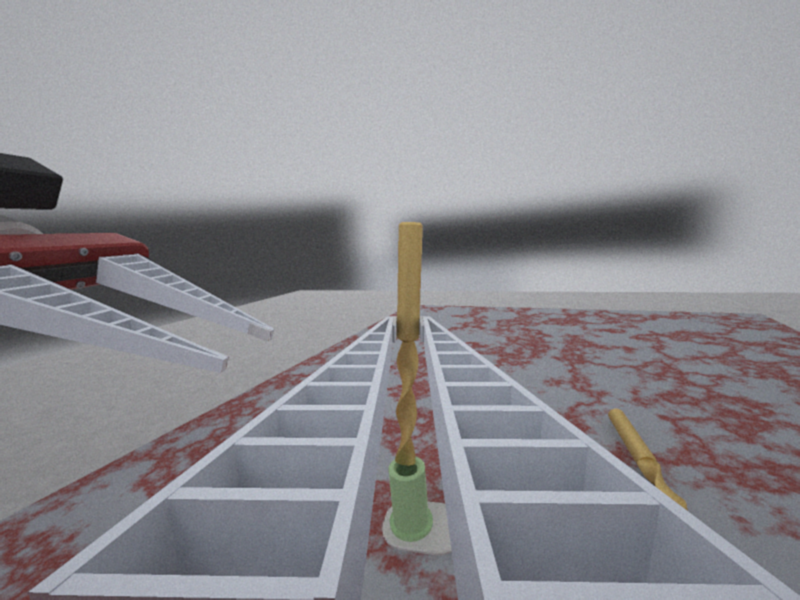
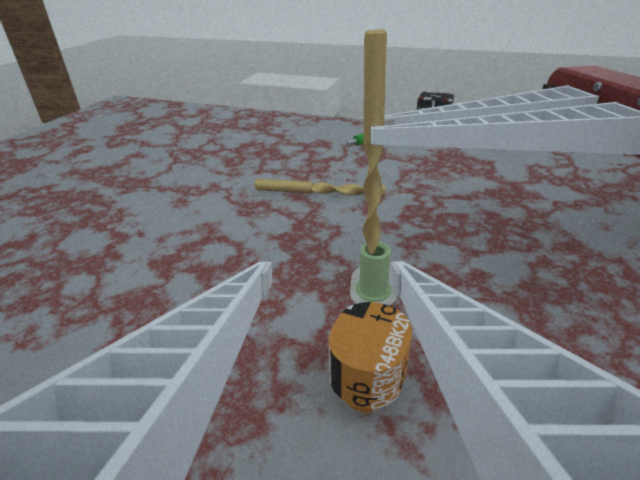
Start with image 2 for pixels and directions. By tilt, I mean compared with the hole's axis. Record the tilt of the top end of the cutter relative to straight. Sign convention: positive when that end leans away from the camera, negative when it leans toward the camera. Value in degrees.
5.4°
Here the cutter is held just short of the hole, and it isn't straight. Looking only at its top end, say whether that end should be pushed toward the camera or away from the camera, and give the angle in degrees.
Toward the camera, 5.4°
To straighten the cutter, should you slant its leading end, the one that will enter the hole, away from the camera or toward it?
away
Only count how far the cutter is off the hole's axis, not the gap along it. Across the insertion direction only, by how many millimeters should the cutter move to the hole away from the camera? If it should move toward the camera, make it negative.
+1.2 mm
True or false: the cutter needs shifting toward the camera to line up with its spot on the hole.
False
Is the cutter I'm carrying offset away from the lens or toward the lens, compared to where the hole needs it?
It's offset toward the lens.
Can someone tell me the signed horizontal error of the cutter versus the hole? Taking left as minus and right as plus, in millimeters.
-2.5 mm
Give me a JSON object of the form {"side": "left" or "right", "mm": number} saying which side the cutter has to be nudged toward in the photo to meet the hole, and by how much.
{"side": "right", "mm": 2.5}
